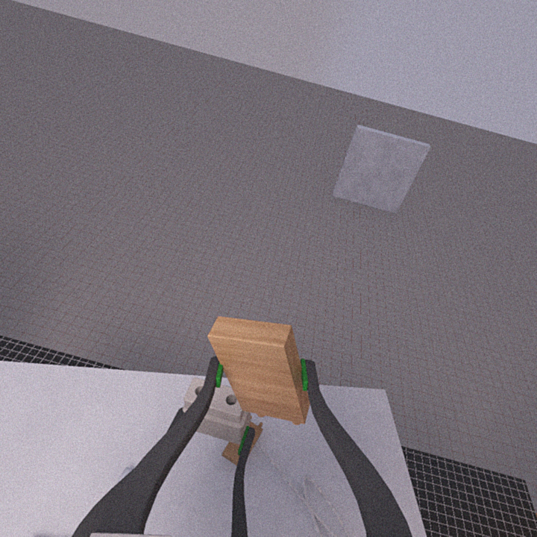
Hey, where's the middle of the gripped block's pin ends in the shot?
(279, 416)

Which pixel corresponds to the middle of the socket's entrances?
(215, 395)

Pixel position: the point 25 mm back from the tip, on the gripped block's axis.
(268, 385)

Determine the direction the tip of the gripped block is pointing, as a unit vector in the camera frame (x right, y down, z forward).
[0.19, 0.75, 0.63]

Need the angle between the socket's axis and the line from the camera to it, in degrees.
28

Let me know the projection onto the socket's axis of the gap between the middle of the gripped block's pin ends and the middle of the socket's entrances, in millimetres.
13.2

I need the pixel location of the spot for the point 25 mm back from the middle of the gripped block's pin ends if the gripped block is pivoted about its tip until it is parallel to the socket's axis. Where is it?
(282, 387)

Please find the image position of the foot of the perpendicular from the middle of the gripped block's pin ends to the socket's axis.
(214, 381)

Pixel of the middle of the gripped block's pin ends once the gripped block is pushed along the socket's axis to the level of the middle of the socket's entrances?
(277, 429)

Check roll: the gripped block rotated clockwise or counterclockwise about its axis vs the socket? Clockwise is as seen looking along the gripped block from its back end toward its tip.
Clockwise

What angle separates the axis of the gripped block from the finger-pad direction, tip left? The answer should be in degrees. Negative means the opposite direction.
-13

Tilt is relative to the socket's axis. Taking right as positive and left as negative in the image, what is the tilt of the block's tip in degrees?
13°

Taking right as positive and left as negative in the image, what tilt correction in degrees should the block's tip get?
-13°

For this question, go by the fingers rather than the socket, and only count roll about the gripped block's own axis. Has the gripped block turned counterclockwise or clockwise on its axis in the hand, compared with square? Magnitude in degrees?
17° clockwise

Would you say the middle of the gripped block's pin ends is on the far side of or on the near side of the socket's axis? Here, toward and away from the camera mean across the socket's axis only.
Near side

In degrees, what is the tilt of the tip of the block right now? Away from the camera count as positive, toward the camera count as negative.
-4°

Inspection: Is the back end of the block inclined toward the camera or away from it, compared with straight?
The back end is inclined 4° away from the camera.
